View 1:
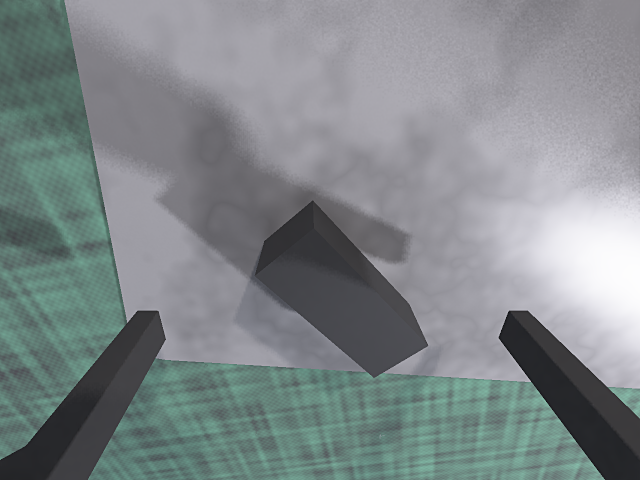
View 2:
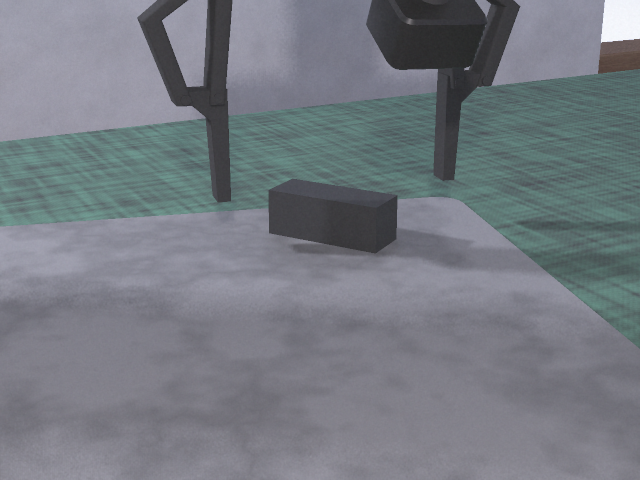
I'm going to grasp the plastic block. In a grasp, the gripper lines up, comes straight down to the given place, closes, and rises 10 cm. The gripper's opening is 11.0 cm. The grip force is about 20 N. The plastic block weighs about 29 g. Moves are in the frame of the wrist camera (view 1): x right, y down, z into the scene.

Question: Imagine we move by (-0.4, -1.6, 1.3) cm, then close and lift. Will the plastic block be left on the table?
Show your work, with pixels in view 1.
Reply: Open fingertips: (168, 271) and (470, 273)
Their height above the table: 0.5 cm
Way in: clear.
The fingers overlap it by 1.7 cm from their tips.
Width at the pads: 3.1 cm
Once gripped, the pads press on it head-on.
Weight: about 29 g
Center of mass: (344, 292), 0.6 cm horizontally from the middle of where it's gripped
The pads can hold that.
Answer: No.
